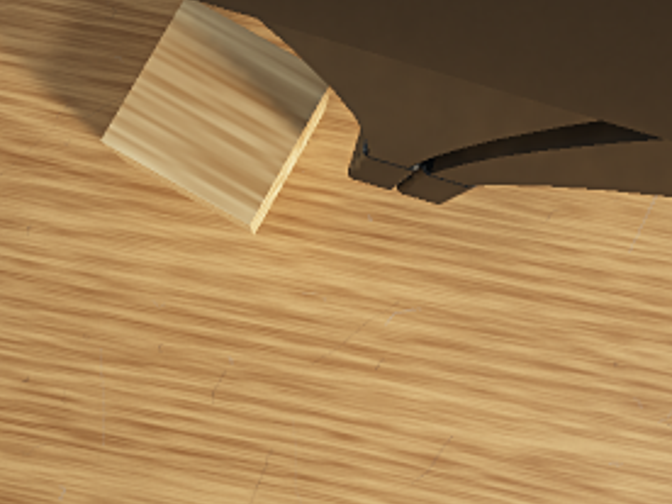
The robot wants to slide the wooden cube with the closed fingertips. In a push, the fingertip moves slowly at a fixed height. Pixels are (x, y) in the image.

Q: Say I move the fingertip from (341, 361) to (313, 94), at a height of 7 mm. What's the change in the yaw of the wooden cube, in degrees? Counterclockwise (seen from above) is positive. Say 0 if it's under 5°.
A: 25
